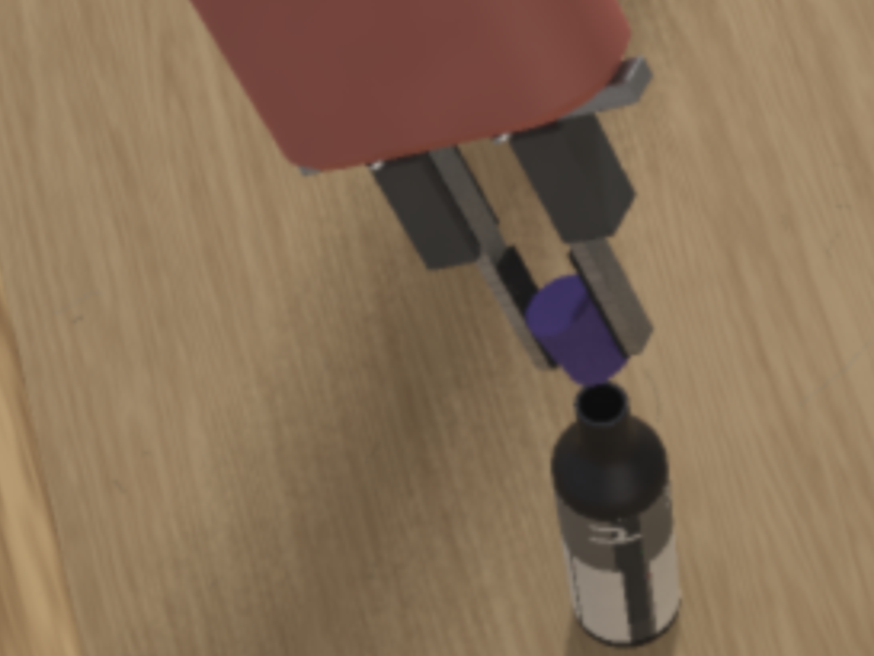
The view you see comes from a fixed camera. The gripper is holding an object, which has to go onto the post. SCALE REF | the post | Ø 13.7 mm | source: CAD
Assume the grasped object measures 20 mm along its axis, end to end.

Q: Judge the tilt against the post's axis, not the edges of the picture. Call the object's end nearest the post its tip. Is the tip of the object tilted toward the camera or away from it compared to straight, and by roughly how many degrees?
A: Toward the camera, 13°
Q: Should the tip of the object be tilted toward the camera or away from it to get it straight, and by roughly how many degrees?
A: Away from the camera, 13°
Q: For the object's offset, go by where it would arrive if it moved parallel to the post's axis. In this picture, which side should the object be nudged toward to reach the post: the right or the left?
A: It should be nudged toward the left.
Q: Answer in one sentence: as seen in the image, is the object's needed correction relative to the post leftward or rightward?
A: Its needed correction is leftward.
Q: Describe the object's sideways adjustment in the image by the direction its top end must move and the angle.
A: Right, 25°
